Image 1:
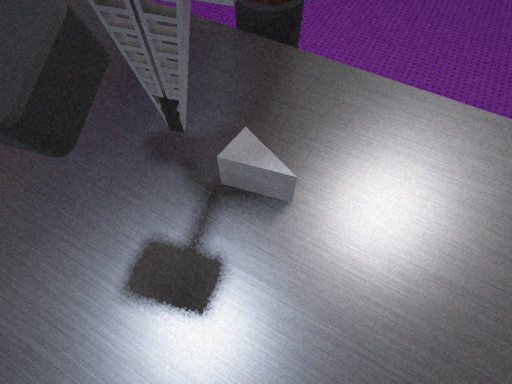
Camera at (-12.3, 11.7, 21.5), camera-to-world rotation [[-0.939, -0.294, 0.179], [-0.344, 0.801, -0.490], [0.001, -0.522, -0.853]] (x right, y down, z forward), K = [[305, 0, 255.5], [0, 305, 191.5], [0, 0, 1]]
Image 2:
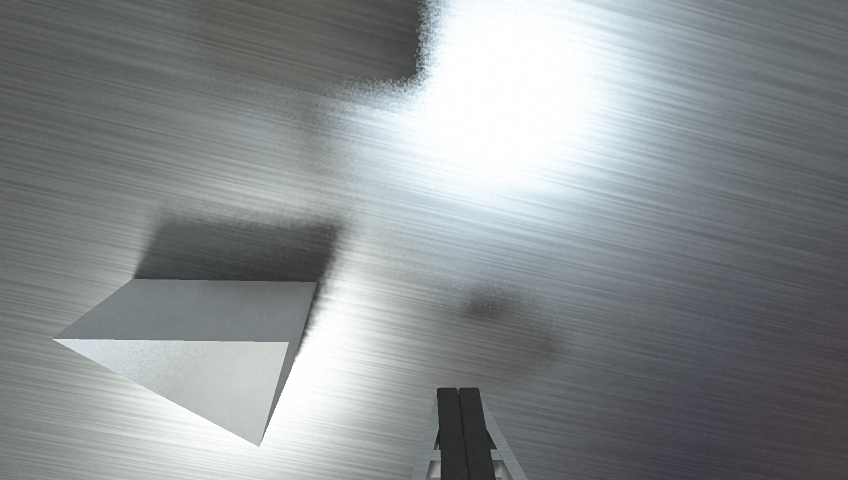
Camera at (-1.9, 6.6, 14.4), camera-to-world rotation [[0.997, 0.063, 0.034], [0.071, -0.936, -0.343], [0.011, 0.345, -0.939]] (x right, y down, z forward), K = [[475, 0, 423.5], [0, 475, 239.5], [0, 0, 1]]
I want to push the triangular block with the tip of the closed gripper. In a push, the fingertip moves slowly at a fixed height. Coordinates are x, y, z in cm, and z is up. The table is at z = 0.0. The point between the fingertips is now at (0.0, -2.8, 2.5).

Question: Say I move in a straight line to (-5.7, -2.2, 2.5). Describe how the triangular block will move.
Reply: It slides along with almost no turn.
